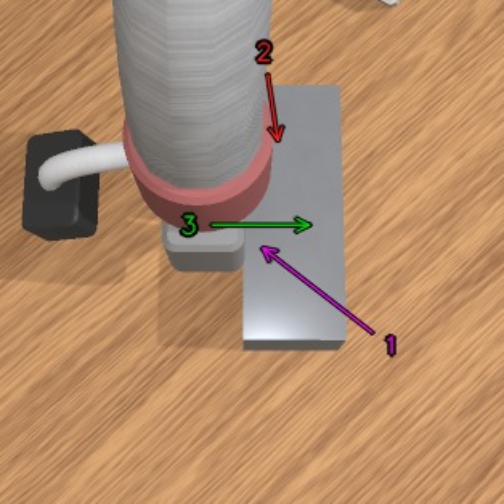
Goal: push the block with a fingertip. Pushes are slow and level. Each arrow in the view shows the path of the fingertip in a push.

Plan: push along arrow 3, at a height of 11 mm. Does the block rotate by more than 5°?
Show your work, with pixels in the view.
The push goes from [211, 225] to [309, 225].
In the view, it goes mostly right.
The center of mass is at [291, 219]. Projected to the push's height, it's at [290, 225].
The push's line passes through the center of mass.
Pushing right, through the center of mass, slides it with almost no turn.
Answer: No.
